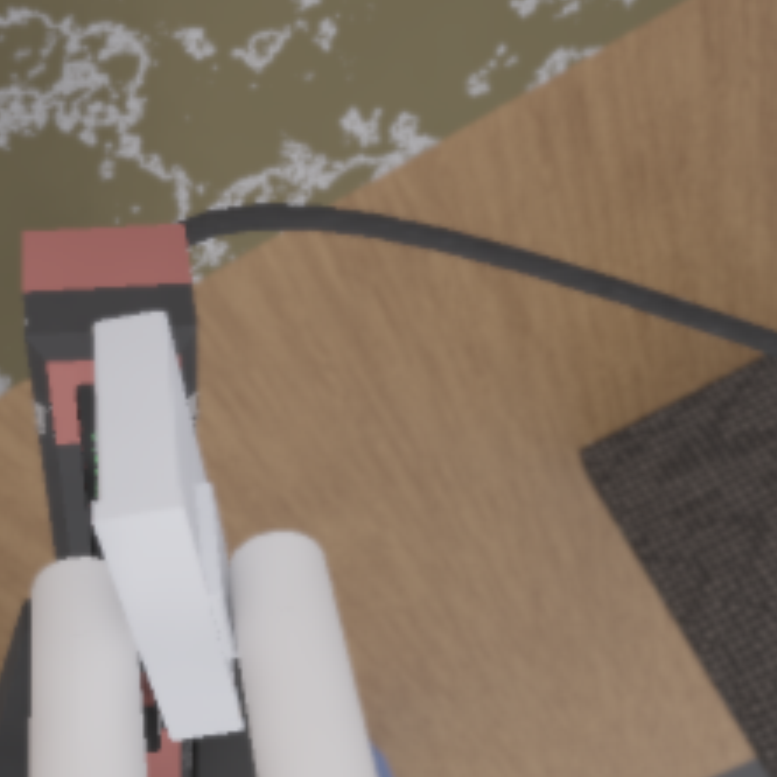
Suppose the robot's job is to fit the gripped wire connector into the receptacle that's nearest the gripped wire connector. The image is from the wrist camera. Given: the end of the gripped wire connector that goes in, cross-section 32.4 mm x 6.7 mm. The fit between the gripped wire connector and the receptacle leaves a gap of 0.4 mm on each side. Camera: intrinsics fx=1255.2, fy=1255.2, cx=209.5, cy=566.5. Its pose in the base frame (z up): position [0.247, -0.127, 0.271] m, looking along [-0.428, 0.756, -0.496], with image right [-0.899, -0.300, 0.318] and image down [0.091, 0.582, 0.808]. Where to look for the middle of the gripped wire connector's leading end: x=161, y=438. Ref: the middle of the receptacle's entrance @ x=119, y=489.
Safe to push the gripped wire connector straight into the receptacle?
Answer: No. Tilt the gripped wire connector's tail end 3° away from the camera, pivoting on its leading end. Twist it 10° clockwise, as seen from its tail end. Shift the gripped wire connector 4.9 mm left and 10.5 mm away from the camera. Then guide it straight in.
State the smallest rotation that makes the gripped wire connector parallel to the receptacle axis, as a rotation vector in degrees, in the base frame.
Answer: [-2, -2, 1]
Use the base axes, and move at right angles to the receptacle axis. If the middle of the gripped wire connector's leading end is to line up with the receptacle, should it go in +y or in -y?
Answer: +y
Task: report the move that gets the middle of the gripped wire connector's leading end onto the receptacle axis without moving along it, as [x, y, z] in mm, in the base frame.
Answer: [1.3, 11.5, -0.3]
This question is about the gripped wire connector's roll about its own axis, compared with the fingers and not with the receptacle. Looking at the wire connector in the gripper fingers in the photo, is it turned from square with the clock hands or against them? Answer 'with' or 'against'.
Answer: against
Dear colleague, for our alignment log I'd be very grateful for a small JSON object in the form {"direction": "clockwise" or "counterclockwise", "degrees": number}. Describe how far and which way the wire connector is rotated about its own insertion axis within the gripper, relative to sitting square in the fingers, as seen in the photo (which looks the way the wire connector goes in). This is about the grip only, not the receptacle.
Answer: {"direction": "counterclockwise", "degrees": 5}
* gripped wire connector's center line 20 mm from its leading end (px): x=173, y=597
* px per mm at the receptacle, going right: 9.3
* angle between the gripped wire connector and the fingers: 8°
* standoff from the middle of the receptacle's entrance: 2.5 mm
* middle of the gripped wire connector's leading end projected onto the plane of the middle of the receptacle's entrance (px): x=159, y=419
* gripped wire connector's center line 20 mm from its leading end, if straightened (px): x=179, y=603
